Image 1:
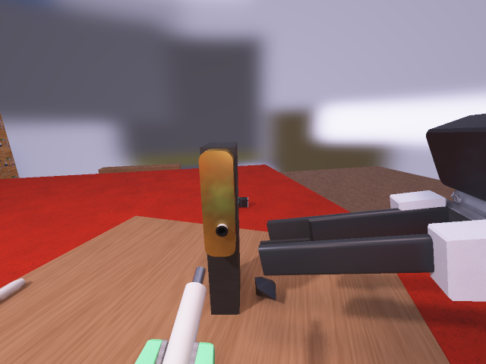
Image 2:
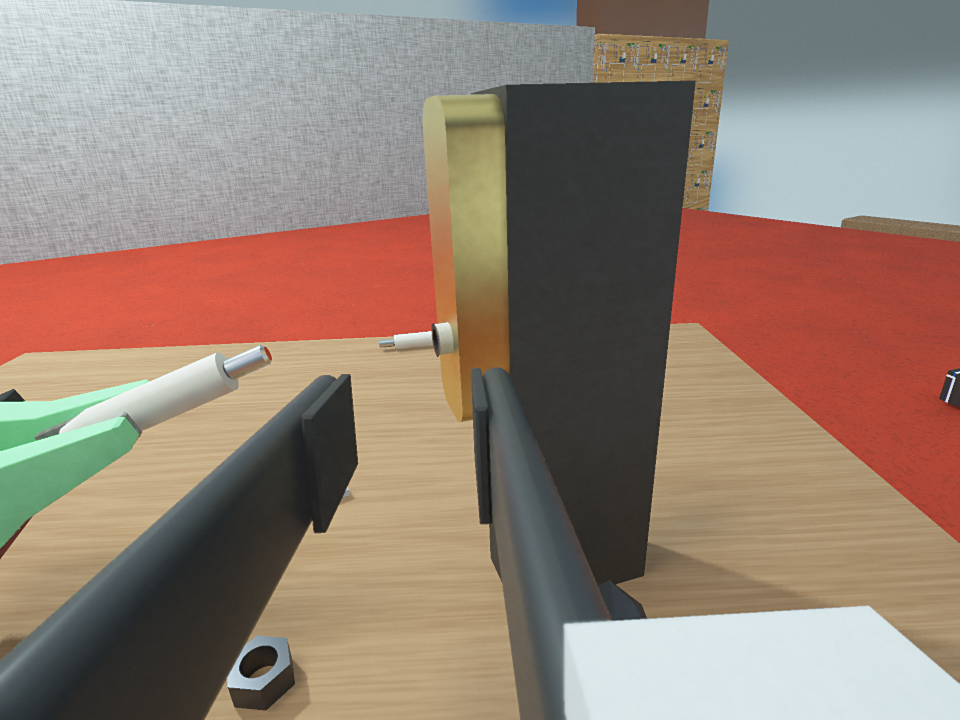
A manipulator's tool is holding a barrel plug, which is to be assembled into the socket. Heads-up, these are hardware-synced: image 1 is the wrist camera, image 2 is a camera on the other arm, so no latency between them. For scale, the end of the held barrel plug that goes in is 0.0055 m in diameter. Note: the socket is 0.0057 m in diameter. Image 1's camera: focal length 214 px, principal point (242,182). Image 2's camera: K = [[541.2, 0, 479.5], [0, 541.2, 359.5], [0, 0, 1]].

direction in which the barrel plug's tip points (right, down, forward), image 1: [0.06, -0.55, 0.84]
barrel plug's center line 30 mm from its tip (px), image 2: (155,402)
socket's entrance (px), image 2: (435,340)
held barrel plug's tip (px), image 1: (201,268)
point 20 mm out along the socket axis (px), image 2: (357,351)

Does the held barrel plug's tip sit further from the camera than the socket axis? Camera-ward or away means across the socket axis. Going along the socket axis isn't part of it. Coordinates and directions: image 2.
yes

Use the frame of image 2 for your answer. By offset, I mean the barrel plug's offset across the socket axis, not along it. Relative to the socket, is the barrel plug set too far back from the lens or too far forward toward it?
Too far back from the lens, 6.4 mm.
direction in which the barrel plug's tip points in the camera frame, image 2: [0.91, -0.41, 0.07]
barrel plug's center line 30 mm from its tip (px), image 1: (184,332)

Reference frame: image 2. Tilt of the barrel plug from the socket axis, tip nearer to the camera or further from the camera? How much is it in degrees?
nearer, 10°

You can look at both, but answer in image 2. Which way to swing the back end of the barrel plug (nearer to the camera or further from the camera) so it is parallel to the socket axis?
nearer
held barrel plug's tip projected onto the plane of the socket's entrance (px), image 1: (212,231)
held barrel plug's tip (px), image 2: (268,353)

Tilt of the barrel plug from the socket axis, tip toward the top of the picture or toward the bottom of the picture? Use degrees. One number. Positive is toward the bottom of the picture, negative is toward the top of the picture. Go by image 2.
-16
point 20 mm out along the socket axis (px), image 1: (218,246)
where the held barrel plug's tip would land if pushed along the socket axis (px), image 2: (429,330)
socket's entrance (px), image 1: (221,231)
